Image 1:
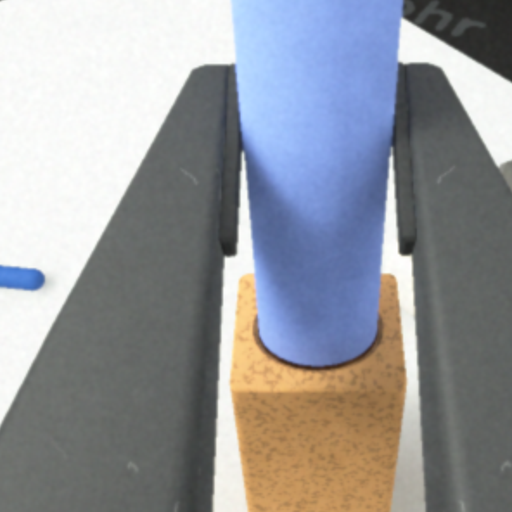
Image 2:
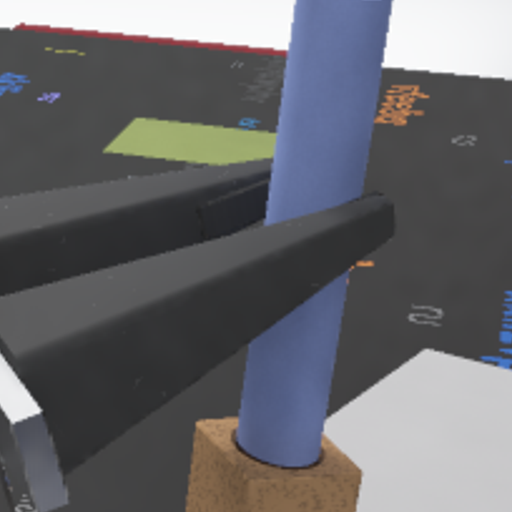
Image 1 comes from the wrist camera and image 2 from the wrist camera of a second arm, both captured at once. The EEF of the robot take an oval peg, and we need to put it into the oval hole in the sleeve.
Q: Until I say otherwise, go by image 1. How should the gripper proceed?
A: It's lined up and straight, so push it straight in.
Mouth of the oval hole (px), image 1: (317, 327)
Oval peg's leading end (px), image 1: (317, 326)
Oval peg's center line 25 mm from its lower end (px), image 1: (317, 237)
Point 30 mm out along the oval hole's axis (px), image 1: (317, 217)
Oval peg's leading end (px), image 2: (277, 444)
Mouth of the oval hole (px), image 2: (277, 445)
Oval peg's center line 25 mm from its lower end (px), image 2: (294, 329)
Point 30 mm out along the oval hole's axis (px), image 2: (298, 305)
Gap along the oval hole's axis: 0 mm
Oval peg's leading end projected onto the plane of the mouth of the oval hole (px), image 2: (277, 445)
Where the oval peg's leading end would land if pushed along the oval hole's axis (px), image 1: (317, 327)
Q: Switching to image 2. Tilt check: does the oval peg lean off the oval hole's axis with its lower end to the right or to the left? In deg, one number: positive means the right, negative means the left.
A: 0
